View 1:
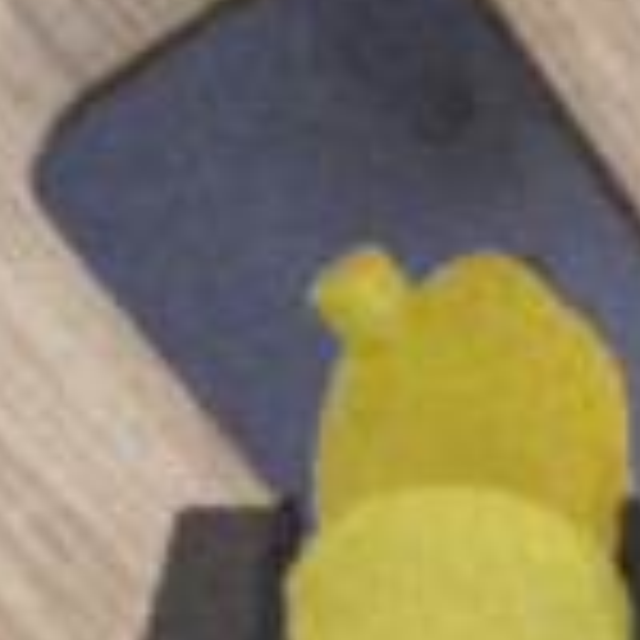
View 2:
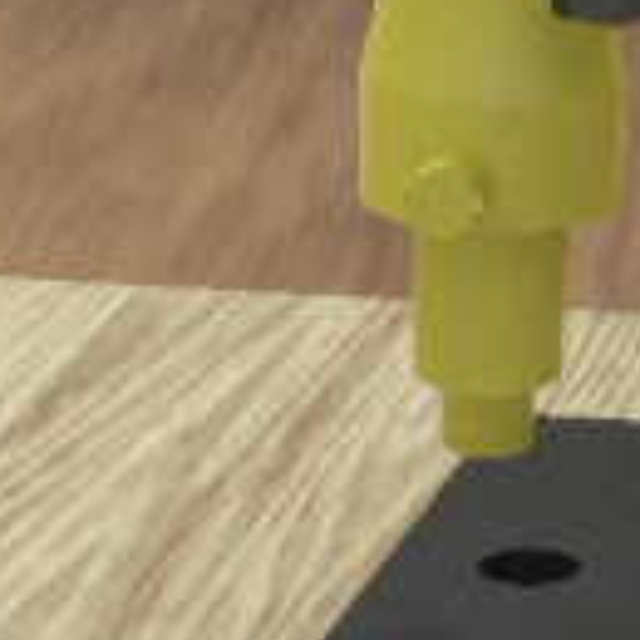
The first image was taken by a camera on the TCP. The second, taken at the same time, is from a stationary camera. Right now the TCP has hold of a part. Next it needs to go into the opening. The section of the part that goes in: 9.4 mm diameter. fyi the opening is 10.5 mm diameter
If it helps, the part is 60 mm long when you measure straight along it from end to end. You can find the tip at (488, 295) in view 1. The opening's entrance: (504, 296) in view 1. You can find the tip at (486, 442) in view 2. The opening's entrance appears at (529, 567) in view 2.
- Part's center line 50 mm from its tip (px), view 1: (462, 568)
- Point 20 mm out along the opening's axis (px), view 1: (505, 382)
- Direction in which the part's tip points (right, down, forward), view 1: [0.05, -0.39, 0.92]
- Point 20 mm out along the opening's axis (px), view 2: (528, 377)
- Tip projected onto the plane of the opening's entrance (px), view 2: (487, 587)
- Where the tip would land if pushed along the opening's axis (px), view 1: (489, 234)

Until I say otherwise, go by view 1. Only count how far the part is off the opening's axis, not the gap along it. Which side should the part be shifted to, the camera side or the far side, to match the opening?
The far side, 7.0 mm.

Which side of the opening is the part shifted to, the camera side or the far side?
The camera side, 7.0 mm.

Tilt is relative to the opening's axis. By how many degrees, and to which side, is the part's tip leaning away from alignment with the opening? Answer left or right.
2 degrees, right

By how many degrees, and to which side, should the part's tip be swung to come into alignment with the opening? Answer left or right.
2 degrees, left

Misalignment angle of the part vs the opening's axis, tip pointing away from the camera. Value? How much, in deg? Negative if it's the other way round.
0

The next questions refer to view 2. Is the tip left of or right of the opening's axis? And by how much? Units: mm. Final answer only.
Left, 4.1 mm

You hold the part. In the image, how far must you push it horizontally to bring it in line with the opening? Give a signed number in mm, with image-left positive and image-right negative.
-4.1 mm

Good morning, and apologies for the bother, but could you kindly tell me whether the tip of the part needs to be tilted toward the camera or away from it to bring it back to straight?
Toward

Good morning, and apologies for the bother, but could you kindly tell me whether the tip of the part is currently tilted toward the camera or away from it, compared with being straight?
Away
